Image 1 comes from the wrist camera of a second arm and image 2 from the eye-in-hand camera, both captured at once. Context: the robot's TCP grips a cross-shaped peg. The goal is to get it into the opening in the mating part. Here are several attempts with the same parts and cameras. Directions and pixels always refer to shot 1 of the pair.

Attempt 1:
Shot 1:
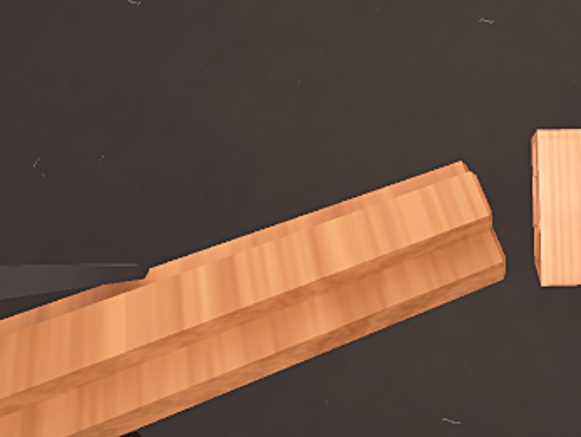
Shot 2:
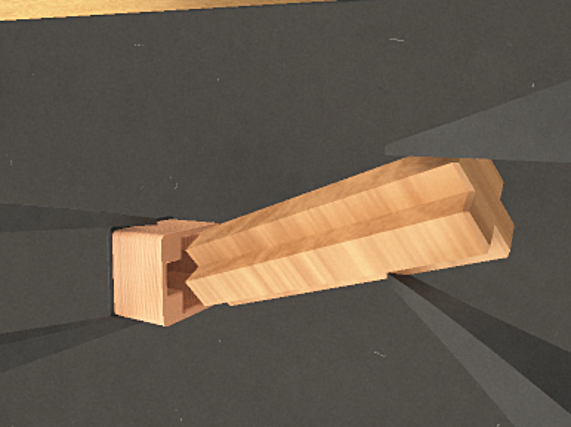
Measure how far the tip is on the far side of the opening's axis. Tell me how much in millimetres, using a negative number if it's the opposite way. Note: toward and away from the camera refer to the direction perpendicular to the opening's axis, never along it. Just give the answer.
-2.0
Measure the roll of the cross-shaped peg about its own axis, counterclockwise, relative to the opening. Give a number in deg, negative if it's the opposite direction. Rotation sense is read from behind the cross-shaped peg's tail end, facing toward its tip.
+29
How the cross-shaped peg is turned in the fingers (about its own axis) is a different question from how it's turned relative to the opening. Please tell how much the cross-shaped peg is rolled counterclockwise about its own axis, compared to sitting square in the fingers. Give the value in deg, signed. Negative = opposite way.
+31
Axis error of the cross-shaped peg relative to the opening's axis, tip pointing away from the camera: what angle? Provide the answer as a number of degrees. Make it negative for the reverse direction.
+10
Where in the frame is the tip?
(485, 217)

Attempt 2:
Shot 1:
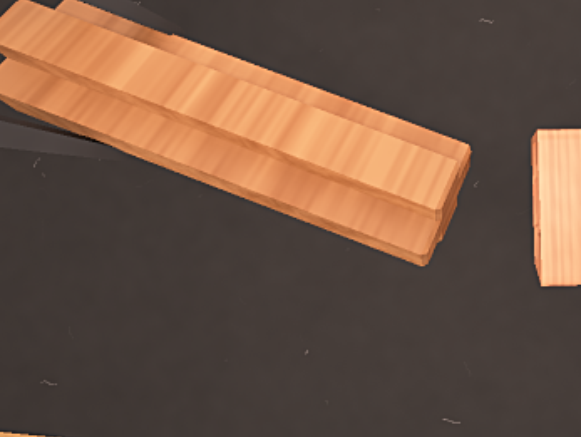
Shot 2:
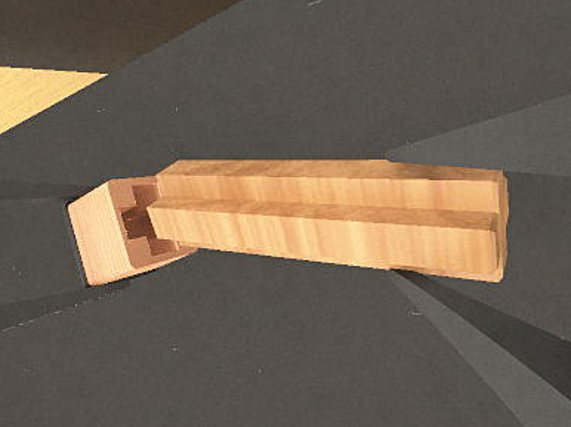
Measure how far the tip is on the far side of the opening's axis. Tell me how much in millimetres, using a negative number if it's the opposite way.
-8.2
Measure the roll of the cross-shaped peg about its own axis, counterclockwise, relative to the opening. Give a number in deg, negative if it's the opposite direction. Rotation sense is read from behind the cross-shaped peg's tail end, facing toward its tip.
+22
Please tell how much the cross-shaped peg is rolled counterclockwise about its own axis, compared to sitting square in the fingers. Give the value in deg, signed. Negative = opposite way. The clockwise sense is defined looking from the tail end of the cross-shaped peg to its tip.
+22
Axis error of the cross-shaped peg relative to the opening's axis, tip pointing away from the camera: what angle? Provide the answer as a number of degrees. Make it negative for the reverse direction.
0
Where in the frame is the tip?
(450, 206)

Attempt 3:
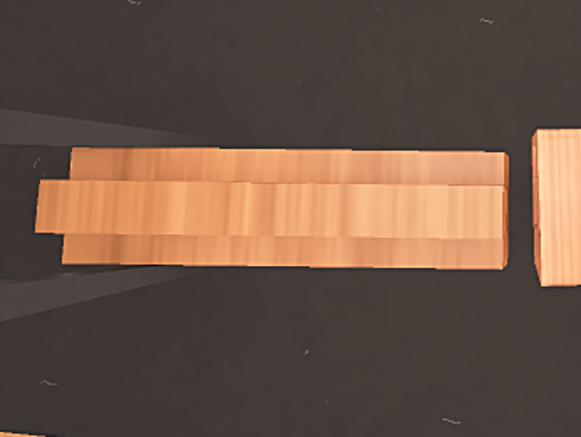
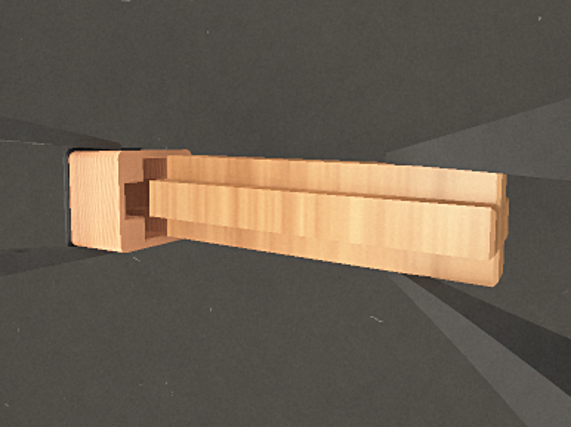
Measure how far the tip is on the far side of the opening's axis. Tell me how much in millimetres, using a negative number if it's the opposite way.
+2.7
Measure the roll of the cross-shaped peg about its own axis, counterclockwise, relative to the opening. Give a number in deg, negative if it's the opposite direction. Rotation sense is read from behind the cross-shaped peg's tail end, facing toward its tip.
0
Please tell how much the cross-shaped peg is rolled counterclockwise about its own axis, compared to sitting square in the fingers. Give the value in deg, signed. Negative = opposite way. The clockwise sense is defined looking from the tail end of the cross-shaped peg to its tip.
0
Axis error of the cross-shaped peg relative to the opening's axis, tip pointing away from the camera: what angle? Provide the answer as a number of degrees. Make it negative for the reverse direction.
-1
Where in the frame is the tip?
(508, 208)

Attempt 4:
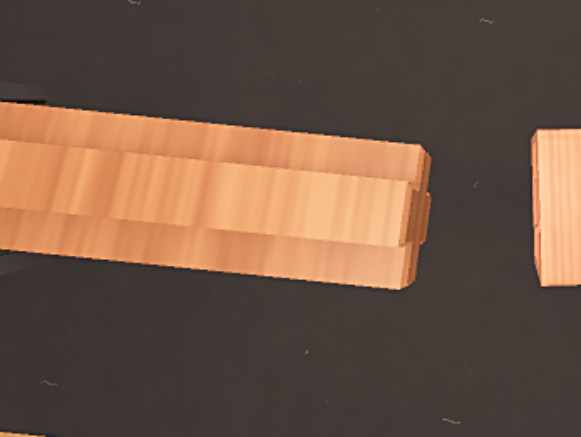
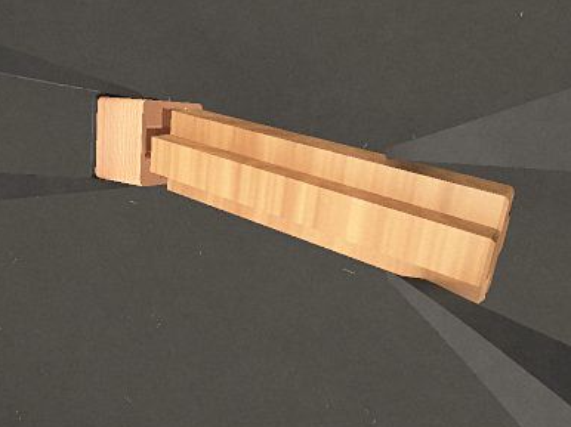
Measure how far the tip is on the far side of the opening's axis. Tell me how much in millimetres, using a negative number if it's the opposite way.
-26.7
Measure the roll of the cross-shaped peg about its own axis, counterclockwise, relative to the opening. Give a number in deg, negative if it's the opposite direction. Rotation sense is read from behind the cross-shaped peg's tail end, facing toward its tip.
+6
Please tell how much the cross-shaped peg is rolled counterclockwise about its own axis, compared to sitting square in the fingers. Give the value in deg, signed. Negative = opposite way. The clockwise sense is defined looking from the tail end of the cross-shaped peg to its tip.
+7
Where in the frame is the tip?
(419, 216)
